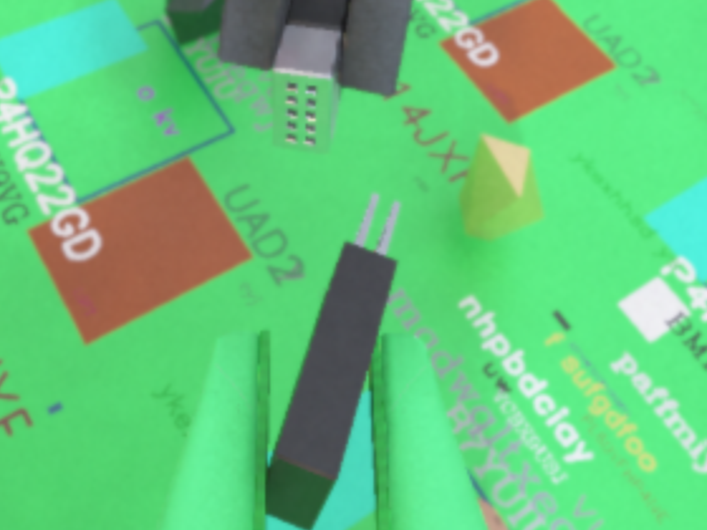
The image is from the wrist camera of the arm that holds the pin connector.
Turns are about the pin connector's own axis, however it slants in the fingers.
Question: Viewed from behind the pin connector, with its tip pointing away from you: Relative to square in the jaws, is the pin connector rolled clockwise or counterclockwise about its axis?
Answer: clockwise

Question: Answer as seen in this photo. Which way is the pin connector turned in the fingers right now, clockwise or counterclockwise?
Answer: clockwise

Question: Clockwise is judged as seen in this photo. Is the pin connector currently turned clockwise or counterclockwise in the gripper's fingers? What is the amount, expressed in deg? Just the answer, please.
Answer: clockwise, 10 degrees
